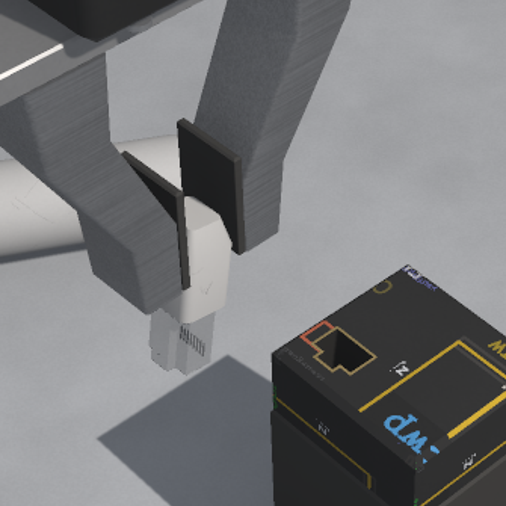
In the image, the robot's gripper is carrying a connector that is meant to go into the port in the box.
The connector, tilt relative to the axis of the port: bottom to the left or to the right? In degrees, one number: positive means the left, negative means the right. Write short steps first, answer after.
Bottom at x=179, y=355
30 mm back along its center line: x=189, y=240
If it were straight, that would be at x=170, y=250
The difference has a component of 18.5 px to the right
At about 5.15 px/mm, that's 18.5 / 5.15 = 3.6 mm
Its back end leans asin(3.6 / 30) = 7° that way, so its bottom points to the left
Final answer: +7
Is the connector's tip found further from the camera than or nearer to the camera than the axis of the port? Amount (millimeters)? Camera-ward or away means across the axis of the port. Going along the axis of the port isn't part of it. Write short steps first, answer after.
Bottom at x=179, y=355, port at x=343, y=350
Gap along the axis ≈ 14.0 mm
Pushed straight in, it lands at x=183, y=400
Its miss has a component of 41.4 px nearer to the camera
Scale that way ≈ 3.41 px/mm
Offset = 41.4 / 3.41 = 12.1 mm
Final answer: Nearer, 12.1 mm
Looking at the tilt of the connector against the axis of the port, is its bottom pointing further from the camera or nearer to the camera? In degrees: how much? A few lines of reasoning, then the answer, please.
Bottom at x=179, y=355
30 mm back along its center line: x=189, y=240
If it were straight, that would be at x=170, y=250
The difference has a component of 11.1 px further from the camera
At about 3.47 px/mm, that's 11.1 / 3.47 = 3.2 mm
Its back end leans asin(3.2 / 30) = 6° that way, so its bottom points nearer to the camera
Final answer: Nearer, 6 degrees
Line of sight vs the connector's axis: 50 degrees
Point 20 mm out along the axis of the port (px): x=343, y=285
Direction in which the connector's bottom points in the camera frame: [-0.17, 0.81, 0.55]
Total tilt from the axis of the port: 9 degrees
